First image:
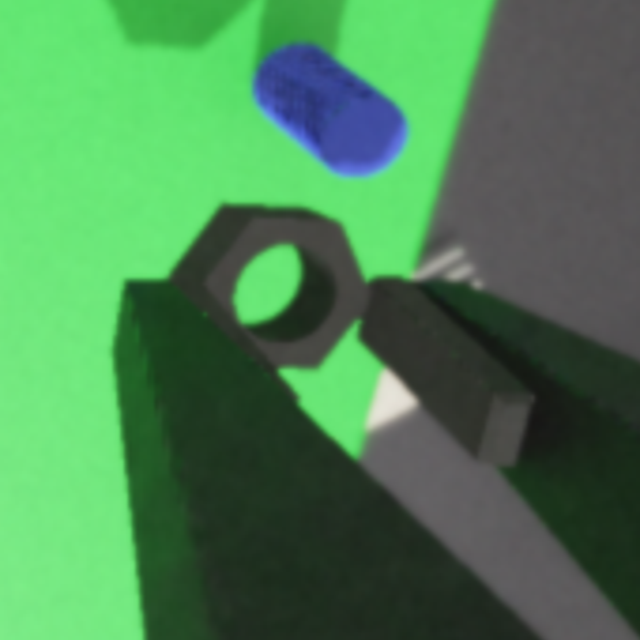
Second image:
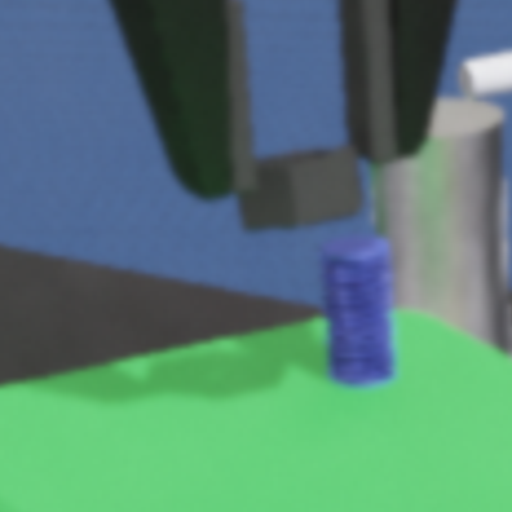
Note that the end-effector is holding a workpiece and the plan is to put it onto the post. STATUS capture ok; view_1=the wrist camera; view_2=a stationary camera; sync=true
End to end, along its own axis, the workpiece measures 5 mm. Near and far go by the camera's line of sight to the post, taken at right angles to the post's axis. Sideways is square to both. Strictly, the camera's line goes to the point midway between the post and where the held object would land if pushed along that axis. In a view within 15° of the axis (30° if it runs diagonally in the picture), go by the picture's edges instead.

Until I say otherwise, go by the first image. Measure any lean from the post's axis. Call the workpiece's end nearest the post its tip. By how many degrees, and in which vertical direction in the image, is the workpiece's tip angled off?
9° down
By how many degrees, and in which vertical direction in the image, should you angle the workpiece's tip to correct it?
9° up
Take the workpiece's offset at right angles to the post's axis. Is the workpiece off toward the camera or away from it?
toward
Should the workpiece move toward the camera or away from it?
away
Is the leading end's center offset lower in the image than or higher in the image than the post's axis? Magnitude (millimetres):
Lower, 11.1 mm
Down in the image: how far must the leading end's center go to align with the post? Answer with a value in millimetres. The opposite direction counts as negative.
-11.1
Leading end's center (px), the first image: (250, 275)
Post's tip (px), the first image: (365, 138)
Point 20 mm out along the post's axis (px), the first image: (525, 265)
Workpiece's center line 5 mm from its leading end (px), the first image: (285, 294)
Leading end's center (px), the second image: (304, 219)
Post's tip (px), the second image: (354, 245)
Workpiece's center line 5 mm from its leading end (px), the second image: (294, 158)
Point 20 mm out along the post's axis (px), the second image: (339, 12)
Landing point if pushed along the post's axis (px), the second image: (309, 287)
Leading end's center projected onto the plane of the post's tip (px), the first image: (216, 239)
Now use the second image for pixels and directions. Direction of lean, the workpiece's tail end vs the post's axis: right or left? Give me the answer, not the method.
Left
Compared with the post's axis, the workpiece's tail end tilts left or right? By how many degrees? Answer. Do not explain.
Left, 5°
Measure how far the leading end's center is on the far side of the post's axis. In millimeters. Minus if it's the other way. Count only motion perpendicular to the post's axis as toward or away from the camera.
-10.5
